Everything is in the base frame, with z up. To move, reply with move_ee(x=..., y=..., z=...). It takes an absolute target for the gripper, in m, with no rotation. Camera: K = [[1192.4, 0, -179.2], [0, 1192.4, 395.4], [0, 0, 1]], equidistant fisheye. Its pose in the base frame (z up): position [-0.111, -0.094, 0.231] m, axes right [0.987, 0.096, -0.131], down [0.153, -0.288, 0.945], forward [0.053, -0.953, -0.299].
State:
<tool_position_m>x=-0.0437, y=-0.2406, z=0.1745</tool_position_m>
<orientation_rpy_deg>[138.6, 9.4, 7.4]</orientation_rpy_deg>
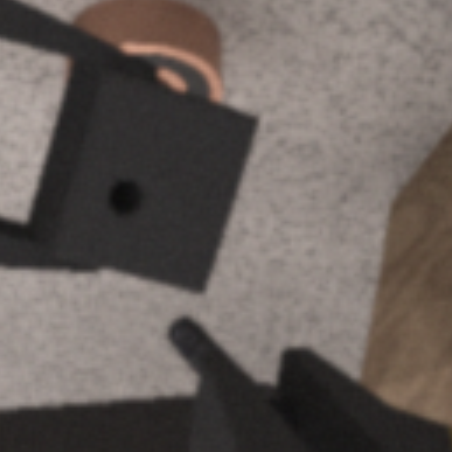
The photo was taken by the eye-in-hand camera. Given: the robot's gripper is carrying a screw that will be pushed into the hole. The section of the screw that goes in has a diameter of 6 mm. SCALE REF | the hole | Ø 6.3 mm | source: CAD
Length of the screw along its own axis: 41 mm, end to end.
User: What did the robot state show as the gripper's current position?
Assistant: x=-0.0437, y=-0.2406, z=0.1745

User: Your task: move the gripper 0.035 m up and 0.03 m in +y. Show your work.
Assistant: Now at x=-0.0437, y=-0.2406, z=0.1745
Move by x=0.0000, y=0.0300, z=0.0350
x: -0.0437 + 0.0000 = -0.0437
y: -0.2406 + 0.0300 = -0.2106
z: 0.1745 + 0.0350 = 0.2095
Answer: move_ee(x=-0.0437, y=-0.2106, z=0.2095)

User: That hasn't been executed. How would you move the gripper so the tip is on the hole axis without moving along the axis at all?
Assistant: move_ee(x=-0.0516, y=-0.2305, z=0.1615)
